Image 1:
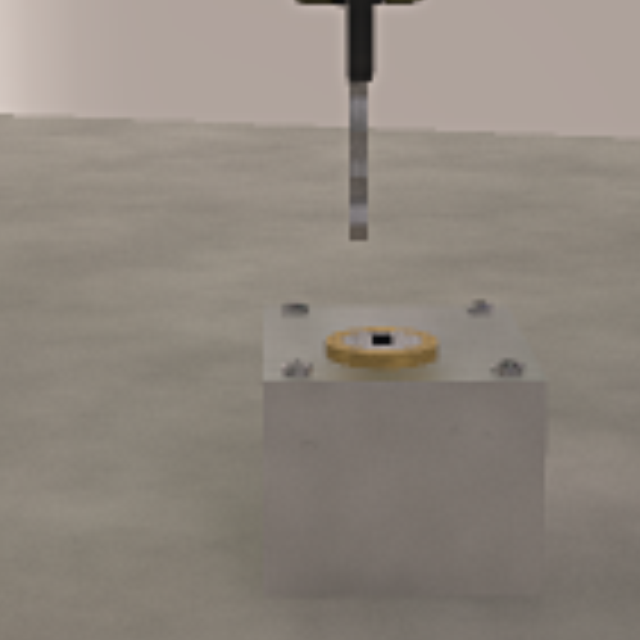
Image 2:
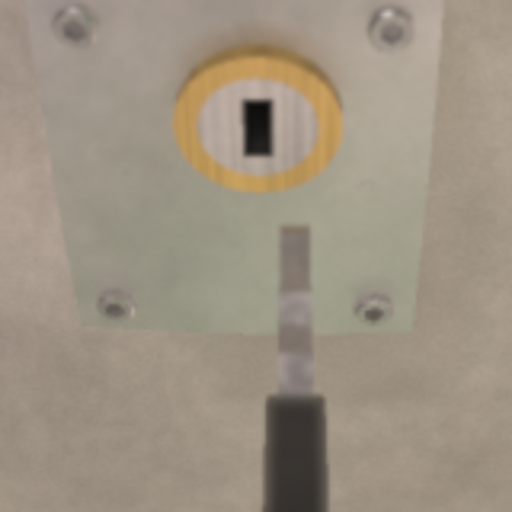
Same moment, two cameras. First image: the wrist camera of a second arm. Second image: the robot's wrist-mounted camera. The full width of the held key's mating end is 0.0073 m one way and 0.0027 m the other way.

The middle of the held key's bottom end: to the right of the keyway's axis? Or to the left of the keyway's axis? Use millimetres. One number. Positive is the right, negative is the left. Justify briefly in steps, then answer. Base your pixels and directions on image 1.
Tip at (357, 239), keyway at (382, 340)
Gap along the axis ≈ 17.0 mm
Pushed straight in, it lands at (357, 340)
Its miss has a component of 24.8 px to the left
Scale that way ≈ 6.08 px/mm
Offset = 24.8 / 6.08 = 4.1 mm
=> -4.1
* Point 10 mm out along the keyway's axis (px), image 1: (382, 281)
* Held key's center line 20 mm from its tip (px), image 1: (358, 116)
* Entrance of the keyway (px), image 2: (257, 128)
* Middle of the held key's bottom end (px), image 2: (295, 233)
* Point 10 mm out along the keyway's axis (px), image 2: (254, 186)
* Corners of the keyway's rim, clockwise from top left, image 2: (241, 99), (272, 99), (273, 157), (243, 156)
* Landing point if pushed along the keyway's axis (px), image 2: (295, 129)
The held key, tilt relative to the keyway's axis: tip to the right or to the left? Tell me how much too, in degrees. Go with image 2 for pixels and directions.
0 degrees
